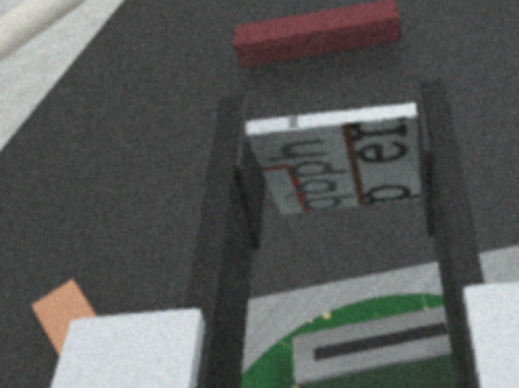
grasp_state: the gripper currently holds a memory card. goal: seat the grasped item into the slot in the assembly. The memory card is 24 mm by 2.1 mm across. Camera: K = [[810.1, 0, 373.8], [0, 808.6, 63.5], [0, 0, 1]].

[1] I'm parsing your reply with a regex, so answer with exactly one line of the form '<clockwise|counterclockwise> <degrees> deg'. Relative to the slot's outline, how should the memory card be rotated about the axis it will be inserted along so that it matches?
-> counterclockwise 4.7 deg
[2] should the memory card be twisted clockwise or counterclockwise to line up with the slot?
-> counterclockwise
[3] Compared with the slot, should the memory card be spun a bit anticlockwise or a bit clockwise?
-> anticlockwise
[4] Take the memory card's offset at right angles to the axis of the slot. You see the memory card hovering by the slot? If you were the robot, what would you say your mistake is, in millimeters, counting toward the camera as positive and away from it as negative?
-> -11.3 mm
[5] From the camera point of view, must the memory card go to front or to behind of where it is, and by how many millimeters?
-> To front, 11.3 mm
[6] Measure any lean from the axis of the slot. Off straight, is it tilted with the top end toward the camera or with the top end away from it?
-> Top toward
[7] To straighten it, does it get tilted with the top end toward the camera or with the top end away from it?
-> Top away
